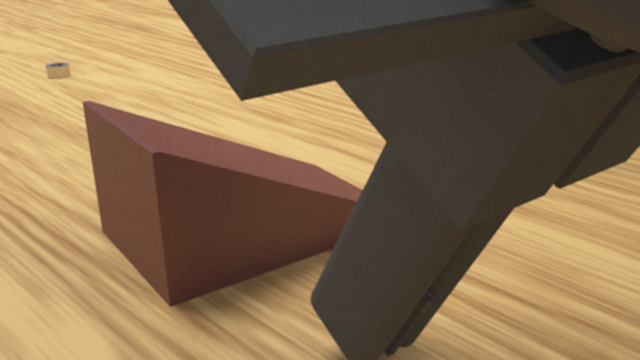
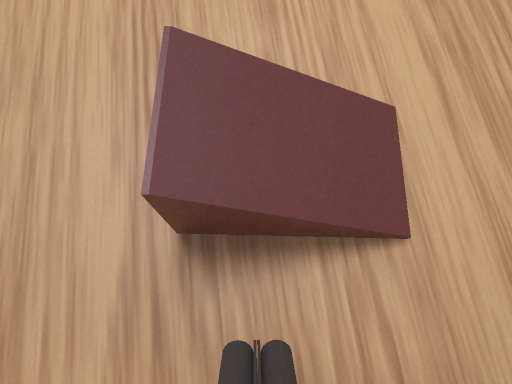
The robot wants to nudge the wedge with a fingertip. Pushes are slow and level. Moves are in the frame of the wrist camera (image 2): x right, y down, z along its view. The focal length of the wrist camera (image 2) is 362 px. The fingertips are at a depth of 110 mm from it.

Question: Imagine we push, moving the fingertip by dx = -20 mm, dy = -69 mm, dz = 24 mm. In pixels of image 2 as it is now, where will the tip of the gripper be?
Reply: (203, 155)

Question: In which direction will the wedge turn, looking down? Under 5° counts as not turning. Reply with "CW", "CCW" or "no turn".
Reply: CW

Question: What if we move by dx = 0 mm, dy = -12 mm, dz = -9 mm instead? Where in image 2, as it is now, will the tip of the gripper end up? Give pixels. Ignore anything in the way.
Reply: (257, 347)

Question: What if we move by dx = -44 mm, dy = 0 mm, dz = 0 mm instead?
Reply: (113, 373)
